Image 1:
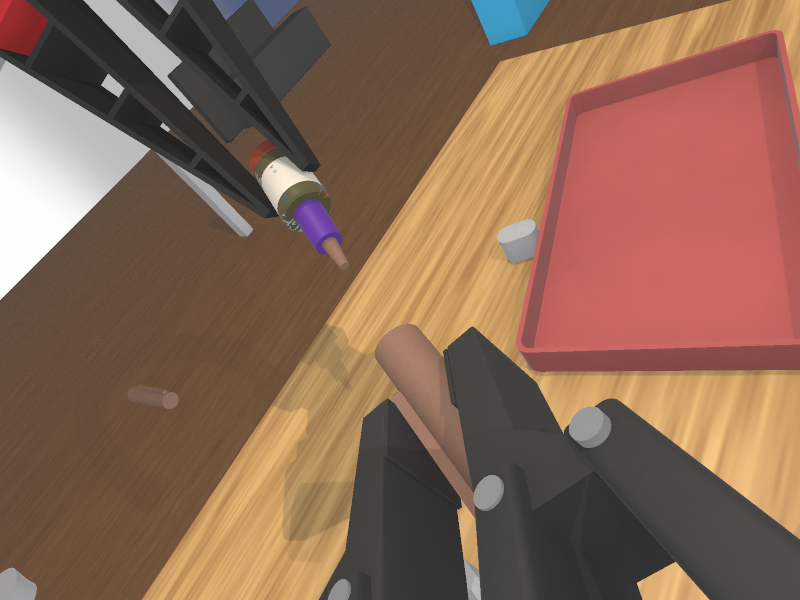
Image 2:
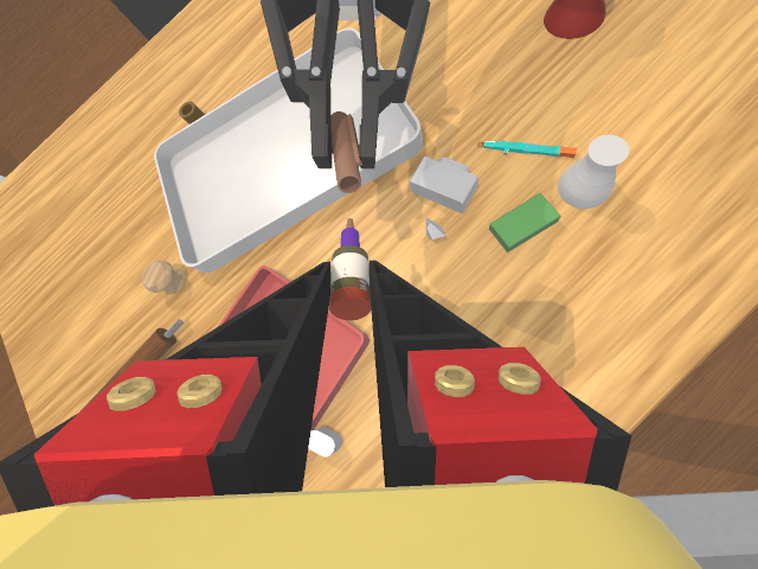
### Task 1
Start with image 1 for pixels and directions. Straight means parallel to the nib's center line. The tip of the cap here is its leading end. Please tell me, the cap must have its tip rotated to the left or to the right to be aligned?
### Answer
To the right.

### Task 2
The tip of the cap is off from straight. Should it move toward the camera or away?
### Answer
toward

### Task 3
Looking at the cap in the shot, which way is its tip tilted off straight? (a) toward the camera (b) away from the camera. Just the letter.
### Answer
b

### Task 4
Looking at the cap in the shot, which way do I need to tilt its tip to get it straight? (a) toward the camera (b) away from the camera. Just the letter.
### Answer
a
